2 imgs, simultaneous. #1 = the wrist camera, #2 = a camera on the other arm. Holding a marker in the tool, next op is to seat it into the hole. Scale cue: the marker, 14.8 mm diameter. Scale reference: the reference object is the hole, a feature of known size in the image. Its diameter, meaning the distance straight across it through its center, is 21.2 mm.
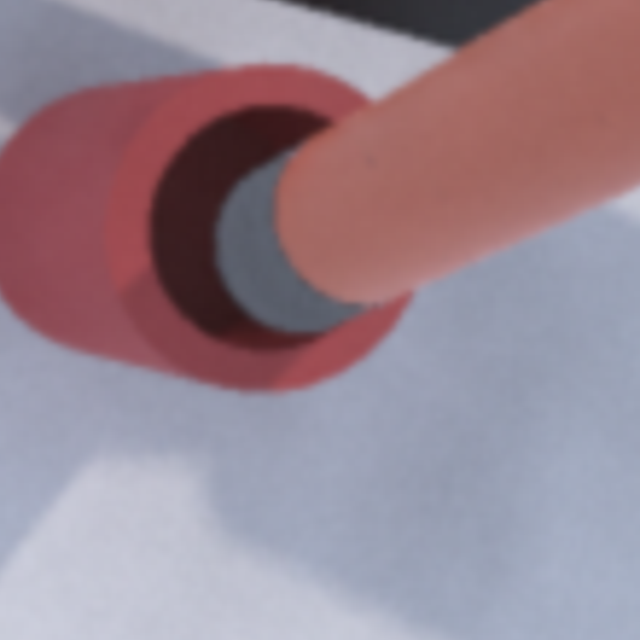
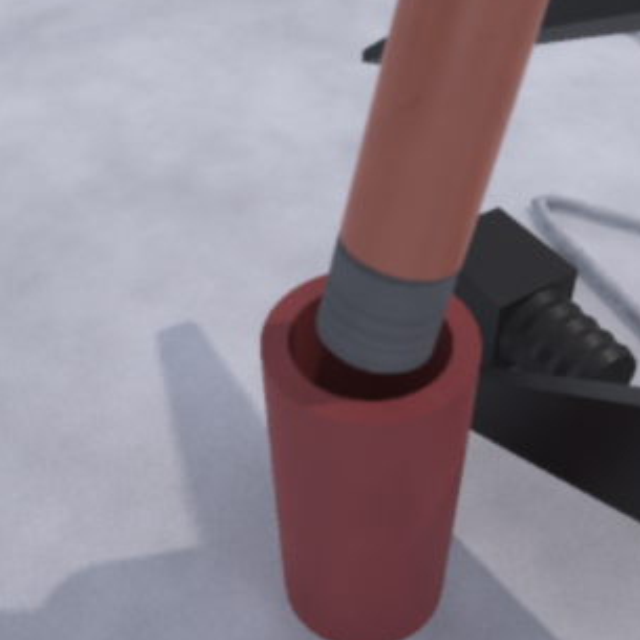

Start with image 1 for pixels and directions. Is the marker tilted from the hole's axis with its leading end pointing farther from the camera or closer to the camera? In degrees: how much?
Closer, 6 degrees
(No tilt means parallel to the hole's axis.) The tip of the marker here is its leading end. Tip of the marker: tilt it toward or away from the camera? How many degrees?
Away, 6°
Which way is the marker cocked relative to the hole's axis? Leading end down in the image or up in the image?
Down
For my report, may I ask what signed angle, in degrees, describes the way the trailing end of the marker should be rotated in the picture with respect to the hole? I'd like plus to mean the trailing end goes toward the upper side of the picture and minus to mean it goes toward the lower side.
-13°
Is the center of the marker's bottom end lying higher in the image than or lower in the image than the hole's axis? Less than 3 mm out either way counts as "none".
none
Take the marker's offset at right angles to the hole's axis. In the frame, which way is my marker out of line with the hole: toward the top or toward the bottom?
bottom
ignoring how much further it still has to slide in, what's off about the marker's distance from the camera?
it's too far
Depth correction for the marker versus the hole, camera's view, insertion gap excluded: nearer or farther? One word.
nearer
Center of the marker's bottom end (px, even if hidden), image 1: [295, 248]
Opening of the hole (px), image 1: [271, 227]
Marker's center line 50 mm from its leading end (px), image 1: [553, 113]
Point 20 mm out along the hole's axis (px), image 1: [336, 230]
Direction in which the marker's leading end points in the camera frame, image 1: [-0.52, 0.29, 0.80]
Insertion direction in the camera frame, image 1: [-0.43, 0.09, 0.90]
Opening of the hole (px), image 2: [370, 339]
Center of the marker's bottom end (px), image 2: [373, 338]
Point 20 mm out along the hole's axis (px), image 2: [374, 214]
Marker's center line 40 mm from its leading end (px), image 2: [461, 36]
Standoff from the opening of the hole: 2 mm
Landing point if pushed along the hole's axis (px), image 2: [372, 352]
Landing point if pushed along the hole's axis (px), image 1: [287, 248]
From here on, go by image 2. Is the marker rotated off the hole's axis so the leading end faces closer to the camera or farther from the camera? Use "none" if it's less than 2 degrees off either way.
Closer
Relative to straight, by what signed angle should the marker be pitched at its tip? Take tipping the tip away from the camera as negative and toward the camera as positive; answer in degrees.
-7°
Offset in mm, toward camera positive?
2 mm
